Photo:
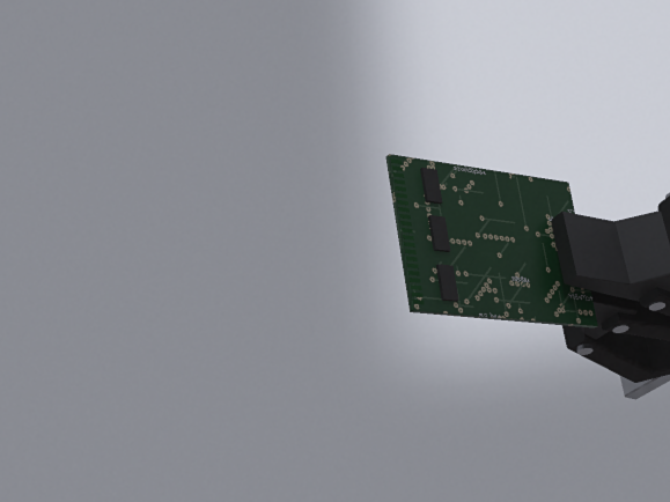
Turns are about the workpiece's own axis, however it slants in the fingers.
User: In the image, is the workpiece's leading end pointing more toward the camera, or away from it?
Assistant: Toward
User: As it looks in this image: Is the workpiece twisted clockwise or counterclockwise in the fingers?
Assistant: Clockwise
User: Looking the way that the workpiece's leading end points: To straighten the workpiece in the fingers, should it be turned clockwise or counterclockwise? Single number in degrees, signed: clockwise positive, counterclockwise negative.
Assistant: 9
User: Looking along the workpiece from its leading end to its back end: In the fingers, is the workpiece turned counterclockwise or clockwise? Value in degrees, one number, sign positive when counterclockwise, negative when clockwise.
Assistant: -9
